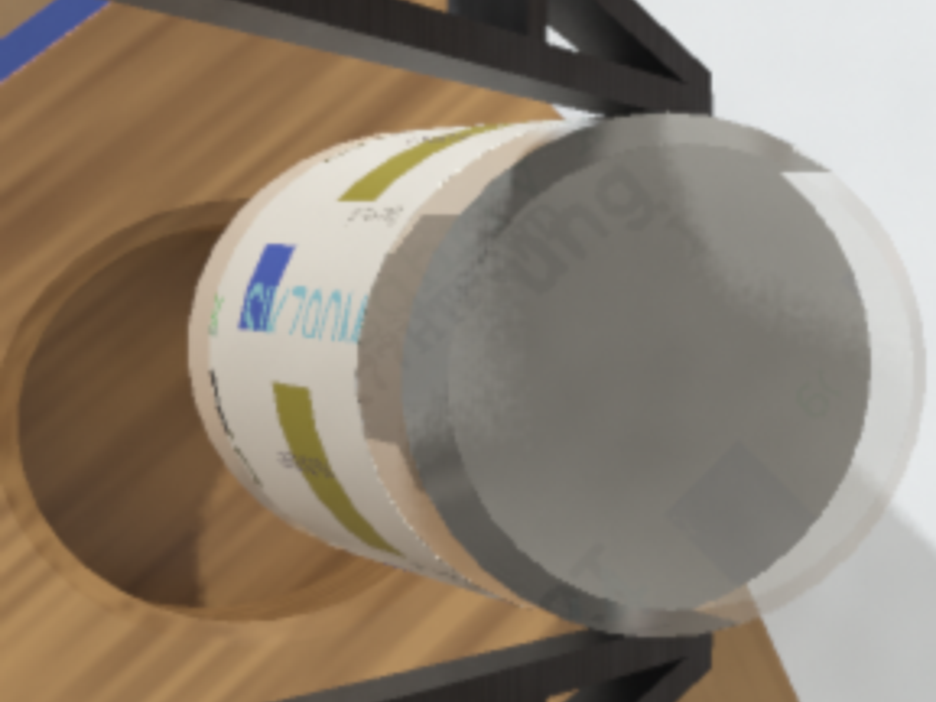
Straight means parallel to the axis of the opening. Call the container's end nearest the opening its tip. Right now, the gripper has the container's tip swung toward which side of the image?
Left

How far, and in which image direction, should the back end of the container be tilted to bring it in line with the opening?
4° to the left

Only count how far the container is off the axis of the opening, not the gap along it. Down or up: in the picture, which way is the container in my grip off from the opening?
up

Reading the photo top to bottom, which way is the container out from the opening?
Toward the top

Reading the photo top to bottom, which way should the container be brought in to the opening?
Toward the bottom

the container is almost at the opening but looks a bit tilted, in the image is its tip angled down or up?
its tip is angled up.

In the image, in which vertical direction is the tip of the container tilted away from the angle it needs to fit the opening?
Up

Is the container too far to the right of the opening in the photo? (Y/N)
Y

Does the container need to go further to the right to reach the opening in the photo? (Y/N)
N

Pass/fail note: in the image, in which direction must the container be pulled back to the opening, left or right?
Left
